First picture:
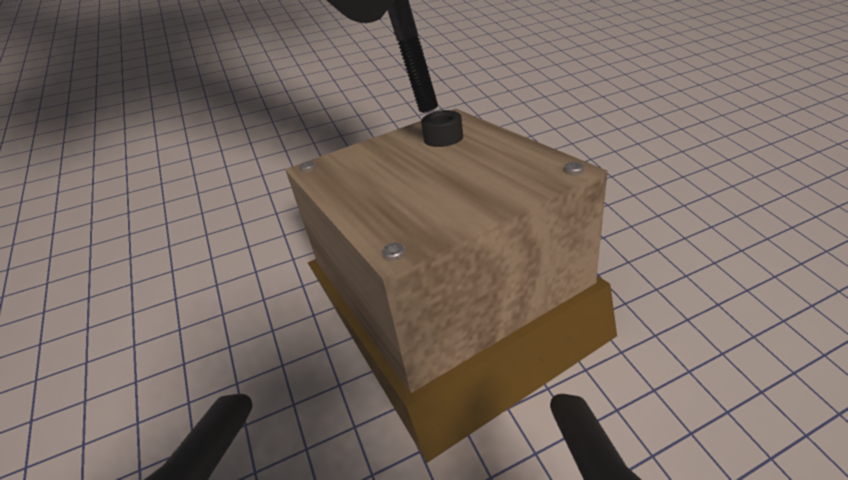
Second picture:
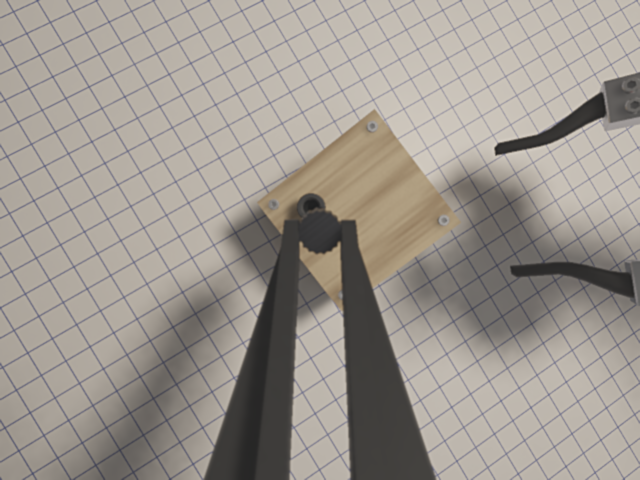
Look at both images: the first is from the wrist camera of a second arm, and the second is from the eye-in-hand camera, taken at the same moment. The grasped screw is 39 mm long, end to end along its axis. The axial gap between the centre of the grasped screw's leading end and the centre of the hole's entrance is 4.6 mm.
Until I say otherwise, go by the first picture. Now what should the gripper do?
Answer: Swing the grasped screw's tail end 9° right and 2° away from the camera, pivoting on its tip. Shift the grasped screw 3 mm right and 4 mm away from the camera. Then guide it straight in.
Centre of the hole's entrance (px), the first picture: (441, 117)
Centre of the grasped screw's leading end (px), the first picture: (428, 108)
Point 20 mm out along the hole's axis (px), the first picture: (432, 45)
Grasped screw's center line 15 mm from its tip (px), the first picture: (412, 55)
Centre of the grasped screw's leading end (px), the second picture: (320, 213)
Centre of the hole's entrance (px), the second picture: (310, 207)
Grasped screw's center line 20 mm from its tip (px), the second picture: (320, 222)
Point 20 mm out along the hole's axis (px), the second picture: (306, 207)
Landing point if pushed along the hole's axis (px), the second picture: (320, 213)
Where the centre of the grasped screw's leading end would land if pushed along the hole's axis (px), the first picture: (430, 123)
